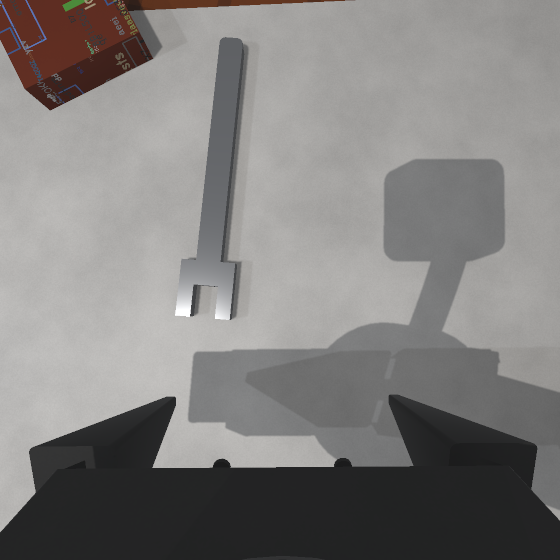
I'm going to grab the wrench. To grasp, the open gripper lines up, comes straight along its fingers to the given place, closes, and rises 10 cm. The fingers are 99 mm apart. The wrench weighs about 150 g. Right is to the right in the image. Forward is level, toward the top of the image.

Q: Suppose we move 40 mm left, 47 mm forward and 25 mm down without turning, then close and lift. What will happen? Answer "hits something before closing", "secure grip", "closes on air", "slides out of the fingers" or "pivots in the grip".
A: secure grip
